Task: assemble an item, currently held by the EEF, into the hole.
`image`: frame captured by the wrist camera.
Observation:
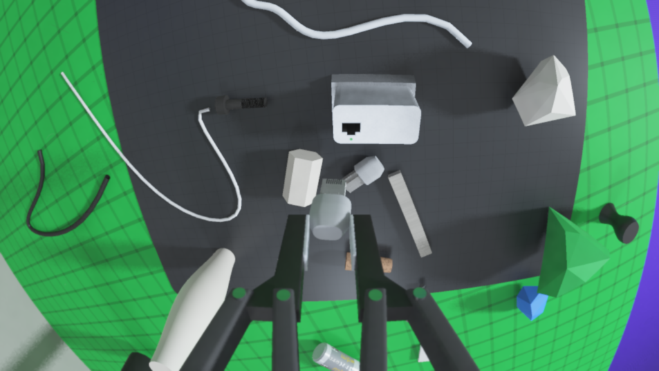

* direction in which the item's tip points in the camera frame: [0.10, -0.62, 0.78]
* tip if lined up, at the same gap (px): (350, 181)
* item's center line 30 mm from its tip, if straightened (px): (331, 226)
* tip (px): (334, 184)
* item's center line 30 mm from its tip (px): (328, 227)

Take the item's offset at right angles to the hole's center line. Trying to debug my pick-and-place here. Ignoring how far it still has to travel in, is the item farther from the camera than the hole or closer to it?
Farther

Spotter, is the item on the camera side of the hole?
No
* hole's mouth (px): (351, 127)
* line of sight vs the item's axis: 39 deg

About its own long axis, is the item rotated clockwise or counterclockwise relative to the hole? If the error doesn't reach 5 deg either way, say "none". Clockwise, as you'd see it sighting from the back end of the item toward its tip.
none

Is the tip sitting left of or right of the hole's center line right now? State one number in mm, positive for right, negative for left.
-8.2

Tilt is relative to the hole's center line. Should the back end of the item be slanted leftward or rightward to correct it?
It should be slanted rightward.

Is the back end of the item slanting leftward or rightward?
It slants leftward.
